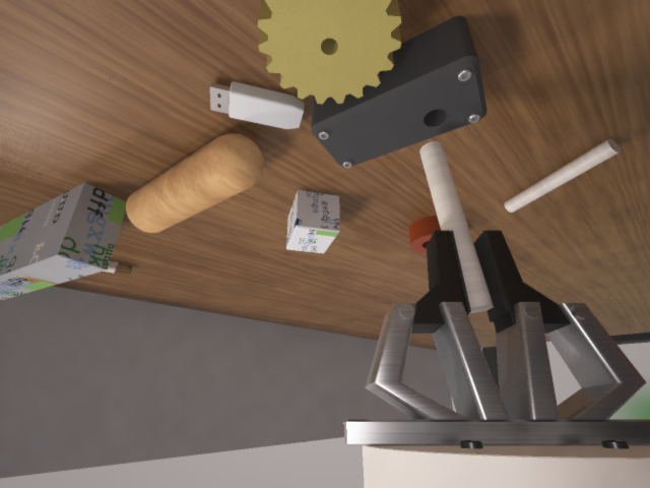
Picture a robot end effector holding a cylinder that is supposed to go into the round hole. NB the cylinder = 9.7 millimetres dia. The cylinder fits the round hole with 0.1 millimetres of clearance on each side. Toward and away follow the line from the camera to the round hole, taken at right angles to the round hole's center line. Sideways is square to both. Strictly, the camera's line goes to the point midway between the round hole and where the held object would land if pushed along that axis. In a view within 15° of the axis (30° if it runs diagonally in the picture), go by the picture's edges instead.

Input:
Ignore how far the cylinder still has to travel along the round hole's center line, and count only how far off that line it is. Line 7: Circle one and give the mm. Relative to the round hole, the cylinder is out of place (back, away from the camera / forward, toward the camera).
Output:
Back, away from the camera, 6 mm
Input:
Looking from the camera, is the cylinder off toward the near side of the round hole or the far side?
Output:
Far side
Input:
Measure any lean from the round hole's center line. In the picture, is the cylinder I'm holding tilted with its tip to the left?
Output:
Yes
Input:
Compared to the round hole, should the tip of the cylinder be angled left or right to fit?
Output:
Right.
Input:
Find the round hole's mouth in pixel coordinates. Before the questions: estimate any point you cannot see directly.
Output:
x=435, y=118
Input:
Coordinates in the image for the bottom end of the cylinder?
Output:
x=430, y=149
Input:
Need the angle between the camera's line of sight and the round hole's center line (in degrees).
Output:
47 deg
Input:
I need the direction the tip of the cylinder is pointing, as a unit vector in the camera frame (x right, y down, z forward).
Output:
[-0.09, -0.90, 0.43]
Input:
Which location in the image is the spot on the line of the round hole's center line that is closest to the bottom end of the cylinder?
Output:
x=438, y=137
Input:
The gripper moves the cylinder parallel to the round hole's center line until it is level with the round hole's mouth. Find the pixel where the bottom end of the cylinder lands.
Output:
x=427, y=130
